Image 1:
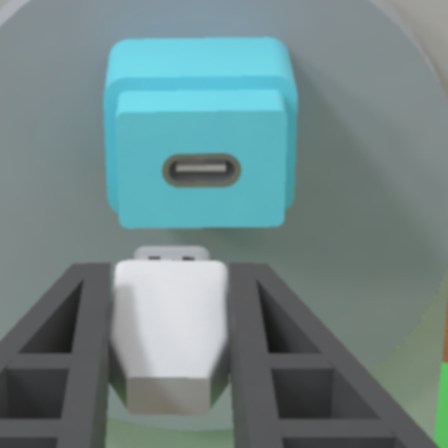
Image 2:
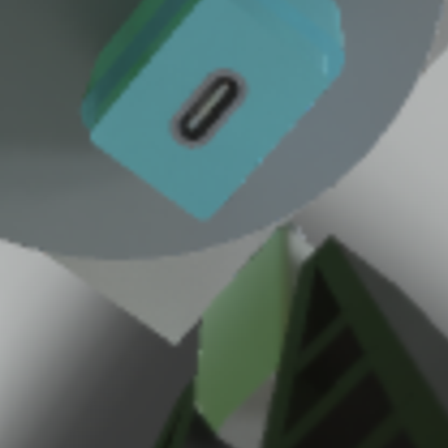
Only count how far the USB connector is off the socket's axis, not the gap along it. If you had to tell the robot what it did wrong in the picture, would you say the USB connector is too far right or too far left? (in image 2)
I'd say it's too far right.
